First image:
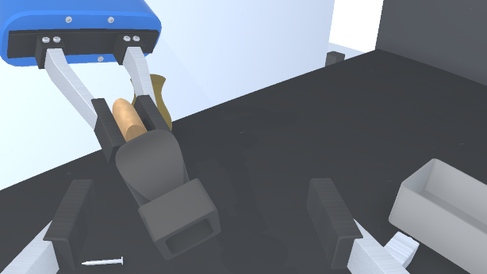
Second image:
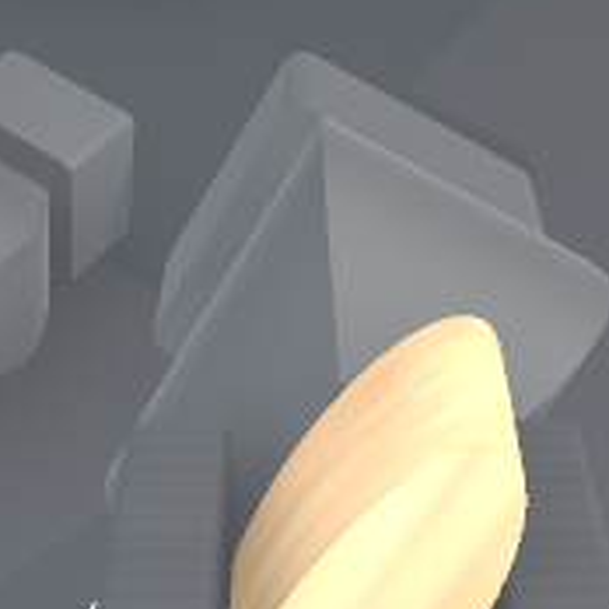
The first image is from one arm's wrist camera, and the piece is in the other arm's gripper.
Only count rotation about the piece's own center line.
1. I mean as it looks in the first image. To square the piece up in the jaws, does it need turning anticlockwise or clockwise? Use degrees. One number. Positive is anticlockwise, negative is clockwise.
-30

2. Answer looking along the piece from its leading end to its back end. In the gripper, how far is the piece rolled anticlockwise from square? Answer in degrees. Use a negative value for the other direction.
30

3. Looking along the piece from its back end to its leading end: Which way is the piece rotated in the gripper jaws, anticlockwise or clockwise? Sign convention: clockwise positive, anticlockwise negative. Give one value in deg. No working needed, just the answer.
30

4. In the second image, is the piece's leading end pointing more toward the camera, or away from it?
away

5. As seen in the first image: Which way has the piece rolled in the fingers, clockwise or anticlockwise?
anticlockwise
